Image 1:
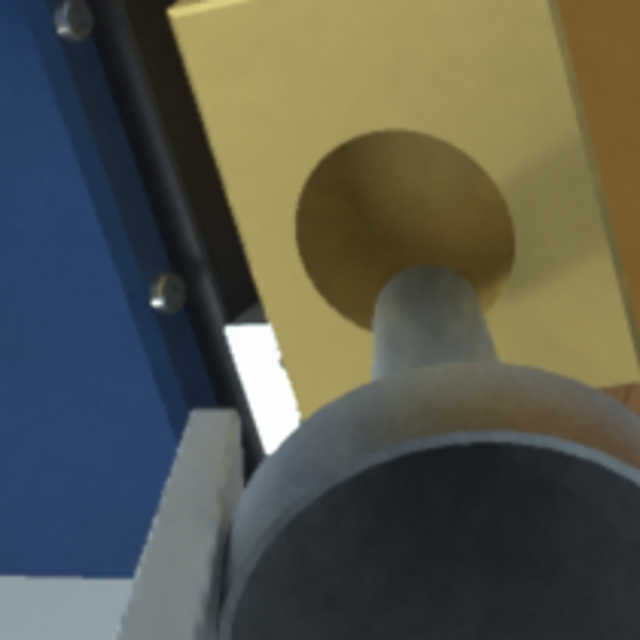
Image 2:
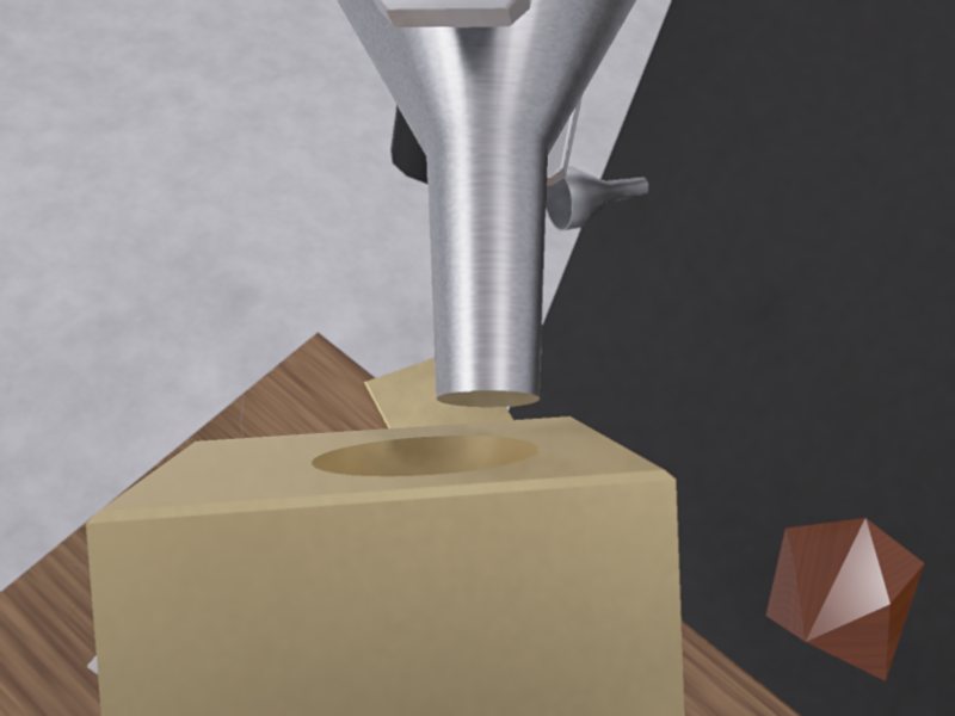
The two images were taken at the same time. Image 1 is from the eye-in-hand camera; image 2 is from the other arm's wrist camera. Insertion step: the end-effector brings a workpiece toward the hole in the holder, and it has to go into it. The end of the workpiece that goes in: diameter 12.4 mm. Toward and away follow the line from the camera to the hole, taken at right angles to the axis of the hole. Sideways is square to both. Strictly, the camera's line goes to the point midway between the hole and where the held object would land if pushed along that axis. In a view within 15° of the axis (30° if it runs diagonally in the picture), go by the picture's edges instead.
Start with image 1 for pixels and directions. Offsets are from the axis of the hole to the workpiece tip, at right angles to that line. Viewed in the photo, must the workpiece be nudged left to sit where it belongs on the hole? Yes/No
Yes
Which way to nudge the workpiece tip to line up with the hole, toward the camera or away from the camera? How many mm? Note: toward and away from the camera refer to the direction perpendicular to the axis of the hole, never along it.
toward, 3.3 mm
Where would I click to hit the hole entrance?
(403, 237)
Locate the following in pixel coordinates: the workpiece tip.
(427, 314)
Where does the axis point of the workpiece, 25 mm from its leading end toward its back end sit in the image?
(446, 441)
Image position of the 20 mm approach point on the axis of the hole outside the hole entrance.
(349, 323)
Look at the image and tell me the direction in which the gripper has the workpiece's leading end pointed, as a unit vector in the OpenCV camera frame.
[-0.05, -0.45, 0.89]
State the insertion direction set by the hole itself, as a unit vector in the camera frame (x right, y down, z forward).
[0.23, -0.43, 0.87]
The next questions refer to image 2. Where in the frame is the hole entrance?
(426, 453)
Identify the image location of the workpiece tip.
(487, 399)
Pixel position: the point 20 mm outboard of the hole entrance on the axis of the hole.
(414, 238)
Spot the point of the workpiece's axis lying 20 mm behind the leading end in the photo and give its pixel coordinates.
(487, 203)
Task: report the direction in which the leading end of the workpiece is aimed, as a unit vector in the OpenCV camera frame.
[0.00, 0.98, -0.21]
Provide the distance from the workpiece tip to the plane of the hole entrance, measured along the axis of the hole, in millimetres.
4.5 mm
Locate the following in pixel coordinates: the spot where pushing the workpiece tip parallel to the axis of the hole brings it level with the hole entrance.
(490, 446)
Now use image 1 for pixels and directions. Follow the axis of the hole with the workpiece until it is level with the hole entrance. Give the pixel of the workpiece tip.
(438, 295)
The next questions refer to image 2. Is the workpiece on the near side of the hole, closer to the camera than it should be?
No
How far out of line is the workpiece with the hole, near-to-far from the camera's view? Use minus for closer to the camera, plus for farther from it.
+2.2 mm
